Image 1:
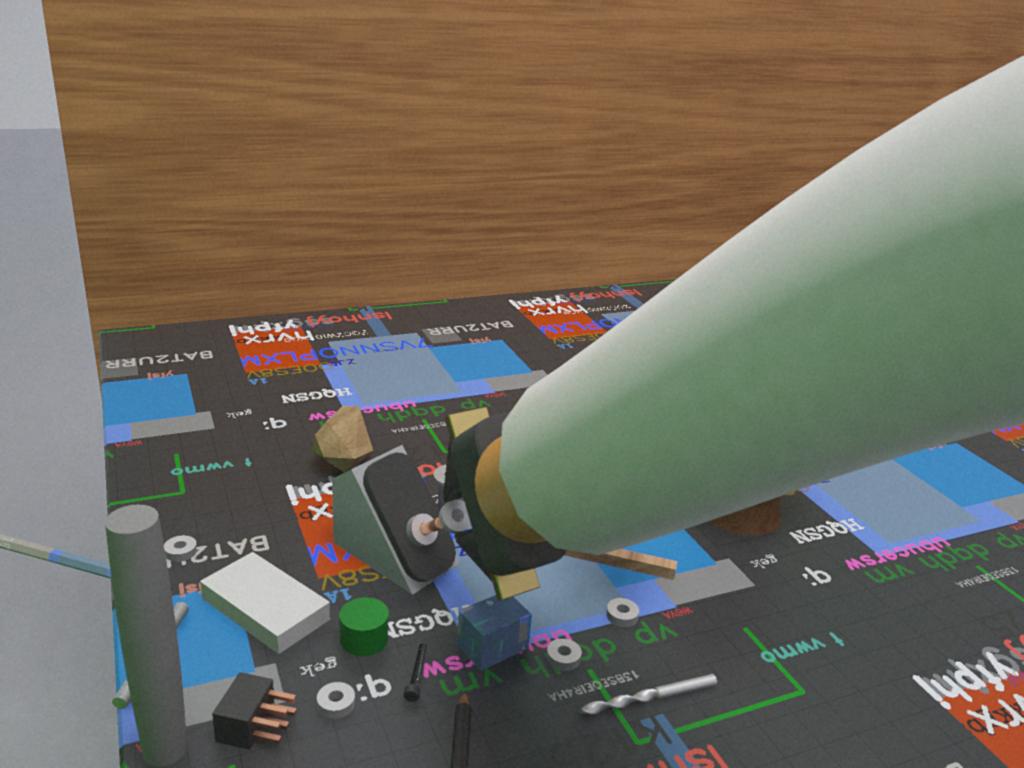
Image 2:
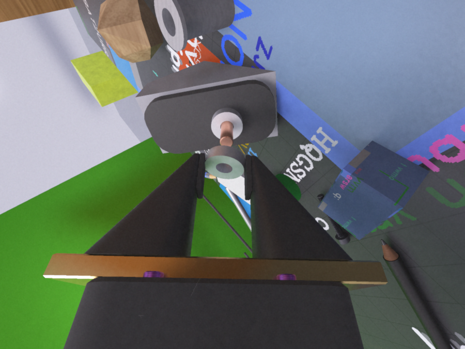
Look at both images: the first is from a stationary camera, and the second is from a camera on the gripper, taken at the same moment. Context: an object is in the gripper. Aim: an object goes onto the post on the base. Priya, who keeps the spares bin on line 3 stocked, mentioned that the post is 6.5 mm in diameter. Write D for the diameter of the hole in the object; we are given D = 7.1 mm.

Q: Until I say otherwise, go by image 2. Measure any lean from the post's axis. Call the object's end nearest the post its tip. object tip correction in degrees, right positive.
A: -8

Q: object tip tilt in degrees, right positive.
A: 8

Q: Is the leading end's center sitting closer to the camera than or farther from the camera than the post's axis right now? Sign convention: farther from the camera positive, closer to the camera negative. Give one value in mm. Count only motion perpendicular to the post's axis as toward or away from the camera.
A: 0

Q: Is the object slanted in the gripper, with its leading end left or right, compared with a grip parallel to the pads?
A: Right

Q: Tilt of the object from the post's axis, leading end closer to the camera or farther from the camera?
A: Closer

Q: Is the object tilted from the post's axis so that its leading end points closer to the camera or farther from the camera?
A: Closer

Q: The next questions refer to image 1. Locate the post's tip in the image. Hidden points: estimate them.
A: (440, 523)

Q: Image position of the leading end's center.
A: (454, 518)

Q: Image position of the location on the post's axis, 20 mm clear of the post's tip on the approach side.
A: (463, 515)

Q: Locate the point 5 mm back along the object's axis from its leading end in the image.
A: (457, 515)

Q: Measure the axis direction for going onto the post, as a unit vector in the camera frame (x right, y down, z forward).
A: [-0.63, 0.32, 0.71]

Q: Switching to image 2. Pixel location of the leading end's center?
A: (226, 158)

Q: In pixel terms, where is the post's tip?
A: (226, 142)

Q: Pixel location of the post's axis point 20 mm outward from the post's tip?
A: (225, 169)

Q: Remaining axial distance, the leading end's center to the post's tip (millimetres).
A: 12 mm

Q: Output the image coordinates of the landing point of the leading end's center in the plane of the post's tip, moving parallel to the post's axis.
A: (226, 142)

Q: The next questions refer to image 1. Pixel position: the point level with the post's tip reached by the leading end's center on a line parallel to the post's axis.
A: (440, 523)
